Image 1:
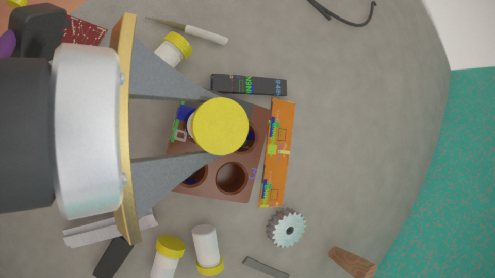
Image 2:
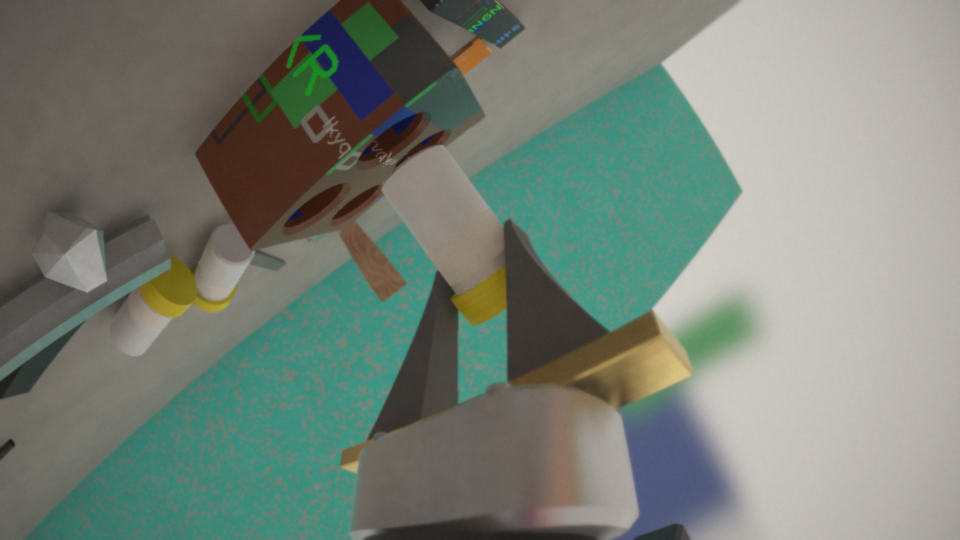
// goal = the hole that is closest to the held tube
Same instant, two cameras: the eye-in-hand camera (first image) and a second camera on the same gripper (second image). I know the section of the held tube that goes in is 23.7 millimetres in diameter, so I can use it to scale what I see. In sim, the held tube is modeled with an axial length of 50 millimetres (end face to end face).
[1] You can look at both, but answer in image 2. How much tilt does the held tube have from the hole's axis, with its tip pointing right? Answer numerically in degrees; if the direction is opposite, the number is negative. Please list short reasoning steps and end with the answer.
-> Tip at [411, 166]
30 mm back along its center line: [467, 244]
If it were straight, that would be at [468, 244]
The difference has a component of 0.8 px left
At about 3.27 px/mm, that's 0.8 / 3.27 = 0.2 mm
Its back end leans asin(0.2 / 30) = 0° that way
So: 0
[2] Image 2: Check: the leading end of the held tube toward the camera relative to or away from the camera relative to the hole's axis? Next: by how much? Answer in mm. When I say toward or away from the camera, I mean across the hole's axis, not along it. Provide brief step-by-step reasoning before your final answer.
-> Tip at [411, 166], hole at [394, 141]
Gap along the axis ≈ 9.9 mm
Pushed straight in, it lands at [393, 141]
Its miss has a component of 0.4 px toward the camera
Scale that way ≈ 0.9 px/mm
Offset = 0.4 / 0.9 = 0.4 mm
So: toward, 0.4 mm
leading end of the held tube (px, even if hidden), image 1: [203, 125]
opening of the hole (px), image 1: [201, 125]
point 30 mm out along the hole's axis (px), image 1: [209, 125]
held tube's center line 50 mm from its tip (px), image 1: [221, 126]
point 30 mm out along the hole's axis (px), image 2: [450, 217]
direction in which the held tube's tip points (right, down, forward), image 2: [-0.58, -0.81, -0.09]
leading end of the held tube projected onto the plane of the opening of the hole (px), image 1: [200, 125]
